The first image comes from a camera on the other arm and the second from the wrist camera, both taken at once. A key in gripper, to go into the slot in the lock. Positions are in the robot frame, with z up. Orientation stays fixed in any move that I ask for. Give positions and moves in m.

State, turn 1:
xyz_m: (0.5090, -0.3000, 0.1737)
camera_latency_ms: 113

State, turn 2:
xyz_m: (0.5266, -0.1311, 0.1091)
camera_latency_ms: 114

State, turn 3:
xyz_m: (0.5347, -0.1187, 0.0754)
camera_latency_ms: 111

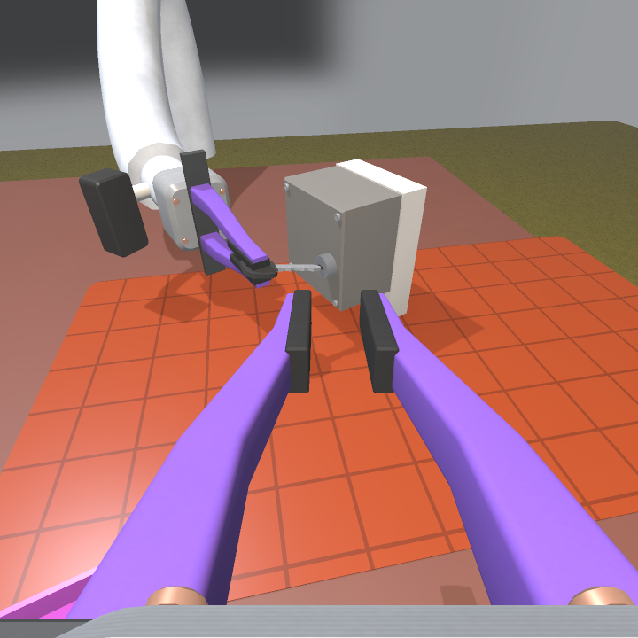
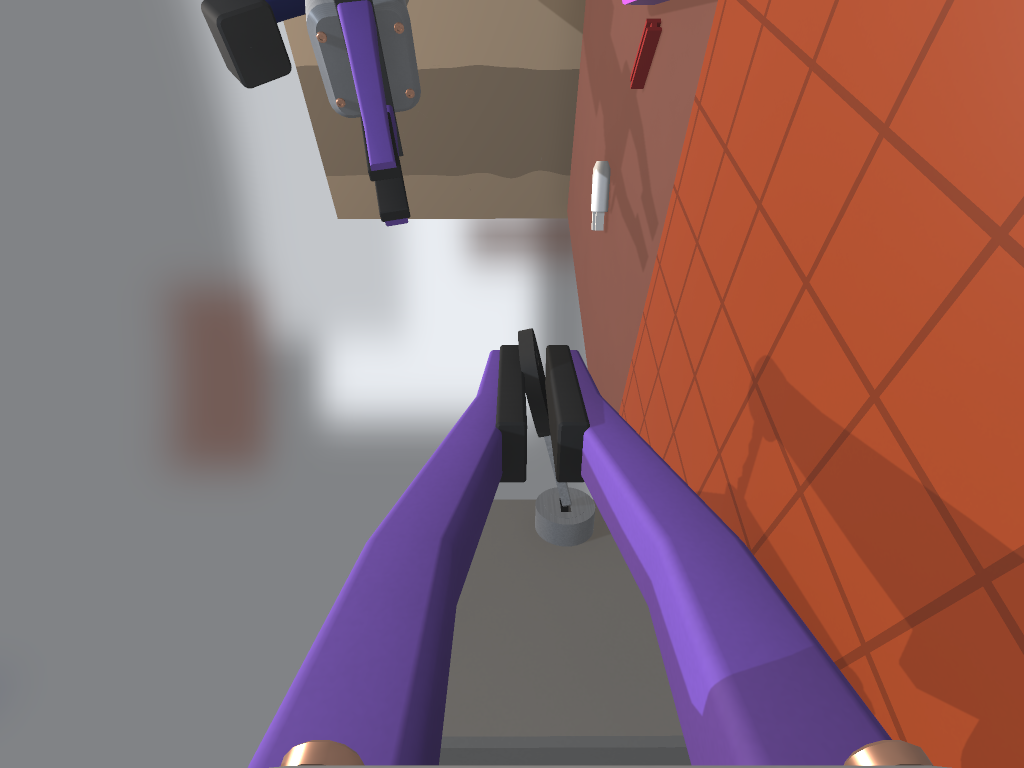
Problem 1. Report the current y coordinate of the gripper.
-0.1187
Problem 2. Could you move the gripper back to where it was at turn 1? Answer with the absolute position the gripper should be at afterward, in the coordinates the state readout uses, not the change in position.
(0.5090, -0.3000, 0.1737)
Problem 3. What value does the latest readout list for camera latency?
111 ms
